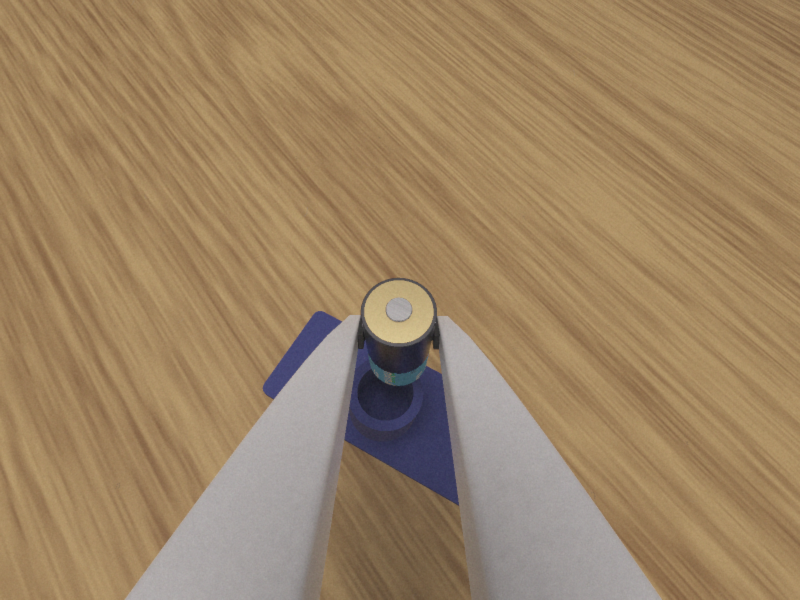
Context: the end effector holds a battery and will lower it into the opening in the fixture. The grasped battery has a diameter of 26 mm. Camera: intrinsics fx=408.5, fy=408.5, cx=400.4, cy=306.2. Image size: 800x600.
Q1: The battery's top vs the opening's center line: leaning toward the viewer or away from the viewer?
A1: Toward
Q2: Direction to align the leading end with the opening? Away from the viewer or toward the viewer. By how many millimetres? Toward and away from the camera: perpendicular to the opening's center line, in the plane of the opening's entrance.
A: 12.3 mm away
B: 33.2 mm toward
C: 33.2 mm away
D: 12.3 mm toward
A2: D
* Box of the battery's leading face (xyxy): [369, 330, 427, 385]
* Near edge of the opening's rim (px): [379, 420]
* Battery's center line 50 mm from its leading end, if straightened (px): [409, 307]
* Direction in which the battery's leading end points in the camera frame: [-0.01, 0.43, 0.90]
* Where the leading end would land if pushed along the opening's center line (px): [395, 368]
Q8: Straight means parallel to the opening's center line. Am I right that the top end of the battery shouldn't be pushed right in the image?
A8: No
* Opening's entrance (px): [385, 392]
